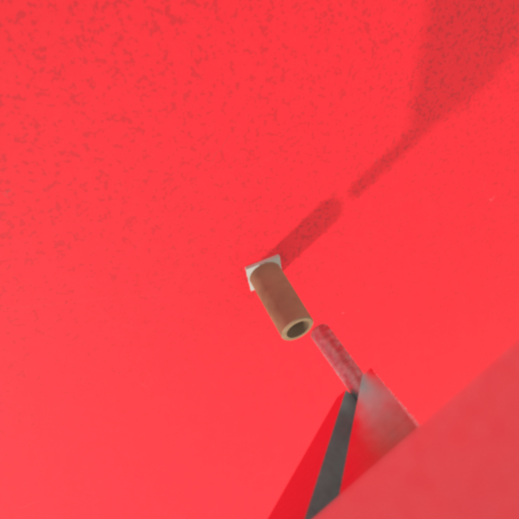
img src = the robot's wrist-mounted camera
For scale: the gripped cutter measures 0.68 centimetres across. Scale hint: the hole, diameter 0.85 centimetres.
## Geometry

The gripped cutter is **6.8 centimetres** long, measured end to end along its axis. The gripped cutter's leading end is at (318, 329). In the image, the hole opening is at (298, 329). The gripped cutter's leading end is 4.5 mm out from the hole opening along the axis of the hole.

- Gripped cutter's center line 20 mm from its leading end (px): (351, 375)
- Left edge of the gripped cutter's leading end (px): (311, 334)
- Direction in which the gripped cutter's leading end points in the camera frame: [-0.57, -0.66, 0.49]
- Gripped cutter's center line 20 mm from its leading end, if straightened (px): (348, 378)
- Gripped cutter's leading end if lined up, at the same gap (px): (304, 339)
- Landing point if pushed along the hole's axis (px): (312, 319)
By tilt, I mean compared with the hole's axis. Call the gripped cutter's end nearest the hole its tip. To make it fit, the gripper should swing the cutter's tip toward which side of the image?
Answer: Right
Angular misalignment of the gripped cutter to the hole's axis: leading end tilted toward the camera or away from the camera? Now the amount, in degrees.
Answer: Away, 1°
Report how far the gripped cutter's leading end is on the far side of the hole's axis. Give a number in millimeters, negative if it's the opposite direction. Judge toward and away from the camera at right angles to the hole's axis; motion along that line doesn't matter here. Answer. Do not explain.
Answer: -0.8
